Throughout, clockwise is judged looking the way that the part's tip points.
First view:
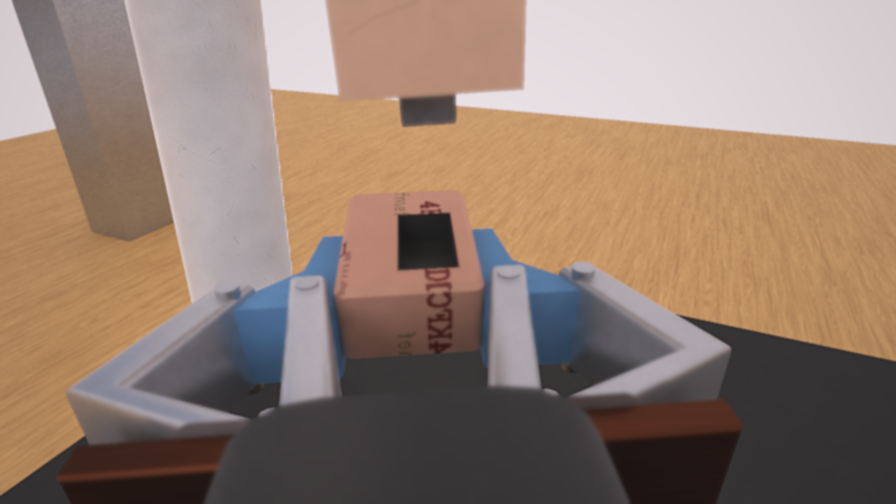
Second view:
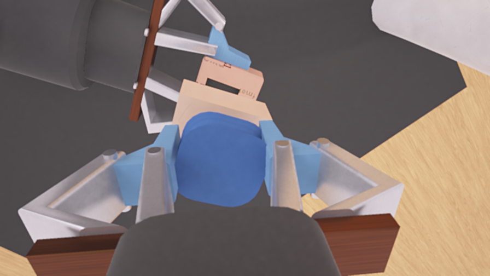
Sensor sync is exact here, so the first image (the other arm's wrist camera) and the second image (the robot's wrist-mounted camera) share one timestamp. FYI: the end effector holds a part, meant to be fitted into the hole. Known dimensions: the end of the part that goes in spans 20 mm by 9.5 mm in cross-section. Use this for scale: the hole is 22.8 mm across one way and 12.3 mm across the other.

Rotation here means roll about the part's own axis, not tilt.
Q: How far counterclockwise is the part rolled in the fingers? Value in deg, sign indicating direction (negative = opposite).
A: -19.8
